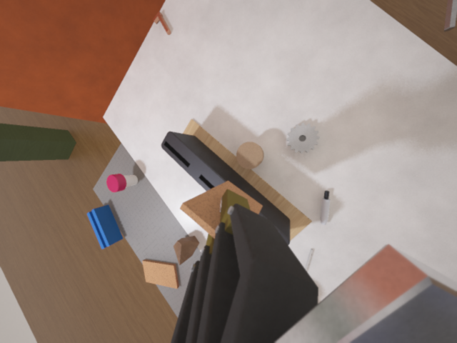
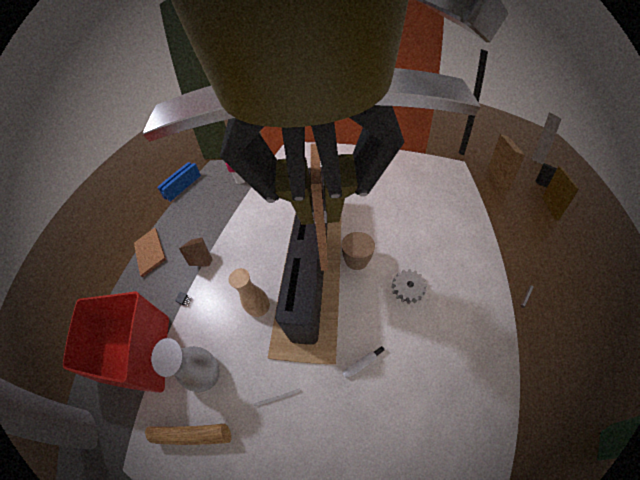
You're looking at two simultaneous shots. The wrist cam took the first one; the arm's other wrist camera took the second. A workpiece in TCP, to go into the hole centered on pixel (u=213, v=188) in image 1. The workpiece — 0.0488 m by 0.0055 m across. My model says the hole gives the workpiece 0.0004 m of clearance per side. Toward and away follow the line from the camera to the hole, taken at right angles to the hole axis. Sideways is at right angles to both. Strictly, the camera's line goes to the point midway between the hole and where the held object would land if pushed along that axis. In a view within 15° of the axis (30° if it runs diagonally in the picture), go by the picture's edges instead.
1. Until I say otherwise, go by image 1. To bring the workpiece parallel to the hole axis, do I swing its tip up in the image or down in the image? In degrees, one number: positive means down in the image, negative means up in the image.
1

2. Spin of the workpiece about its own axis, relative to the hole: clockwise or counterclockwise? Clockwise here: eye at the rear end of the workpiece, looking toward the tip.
Counterclockwise

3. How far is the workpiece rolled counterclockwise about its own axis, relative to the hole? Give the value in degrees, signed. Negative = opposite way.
6

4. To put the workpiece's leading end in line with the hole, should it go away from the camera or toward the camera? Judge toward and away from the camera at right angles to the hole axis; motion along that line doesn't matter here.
Away

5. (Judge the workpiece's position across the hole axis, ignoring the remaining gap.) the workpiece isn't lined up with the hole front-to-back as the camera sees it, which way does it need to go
back, away from the camera
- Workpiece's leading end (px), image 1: [243, 194]
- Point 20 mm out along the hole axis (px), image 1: [205, 192]
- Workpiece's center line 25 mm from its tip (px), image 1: [237, 200]
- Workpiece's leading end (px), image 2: [323, 246]
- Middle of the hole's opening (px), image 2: [303, 220]
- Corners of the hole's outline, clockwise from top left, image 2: [303, 204], [309, 204], [303, 239], [296, 239]
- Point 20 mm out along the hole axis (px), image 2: [301, 205]
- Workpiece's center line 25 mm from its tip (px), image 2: [321, 227]
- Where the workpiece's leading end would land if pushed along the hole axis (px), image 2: [323, 247]
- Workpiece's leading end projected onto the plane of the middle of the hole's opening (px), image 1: [243, 194]
